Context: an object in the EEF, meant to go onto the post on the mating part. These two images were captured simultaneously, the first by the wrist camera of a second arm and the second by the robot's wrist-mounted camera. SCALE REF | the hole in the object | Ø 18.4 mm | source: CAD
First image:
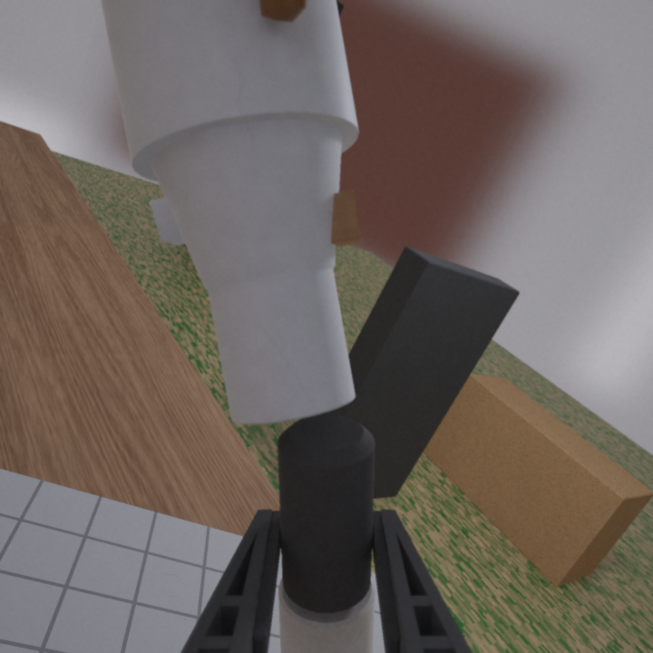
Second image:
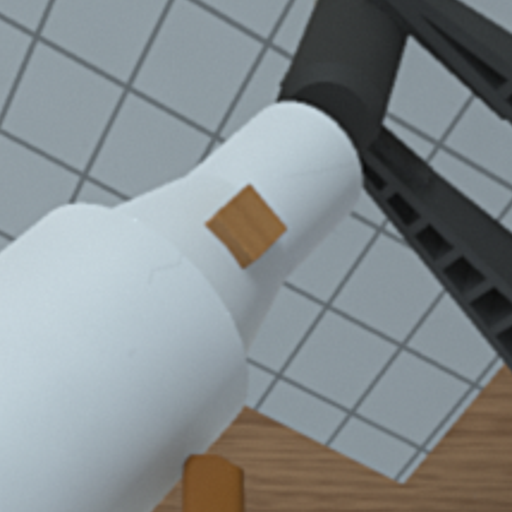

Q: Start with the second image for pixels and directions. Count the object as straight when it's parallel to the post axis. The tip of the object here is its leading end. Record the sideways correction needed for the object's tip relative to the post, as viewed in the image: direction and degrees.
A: Left, 19°

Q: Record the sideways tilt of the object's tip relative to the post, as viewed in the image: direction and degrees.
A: Right, 19°

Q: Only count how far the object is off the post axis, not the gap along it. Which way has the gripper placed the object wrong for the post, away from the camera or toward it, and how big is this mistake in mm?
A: Away from the camera, 5 mm.

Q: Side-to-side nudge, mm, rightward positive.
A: 1 mm

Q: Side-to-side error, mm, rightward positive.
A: -1 mm

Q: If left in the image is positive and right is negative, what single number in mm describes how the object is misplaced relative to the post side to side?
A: +1 mm

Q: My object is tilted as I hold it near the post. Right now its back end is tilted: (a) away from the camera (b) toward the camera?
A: a

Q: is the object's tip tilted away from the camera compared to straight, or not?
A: no
